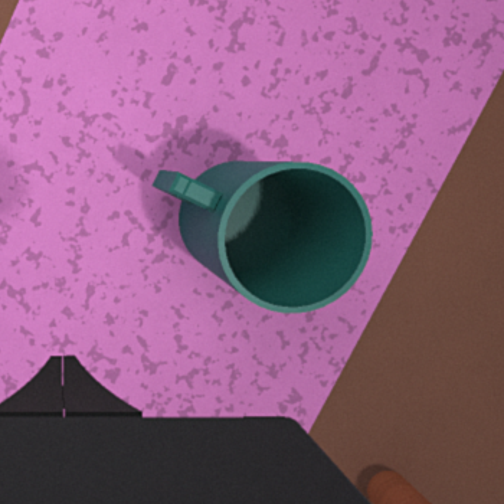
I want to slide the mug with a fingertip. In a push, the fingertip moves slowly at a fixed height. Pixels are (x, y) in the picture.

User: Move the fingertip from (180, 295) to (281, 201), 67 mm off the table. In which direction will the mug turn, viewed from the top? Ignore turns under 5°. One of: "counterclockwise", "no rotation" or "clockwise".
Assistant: clockwise
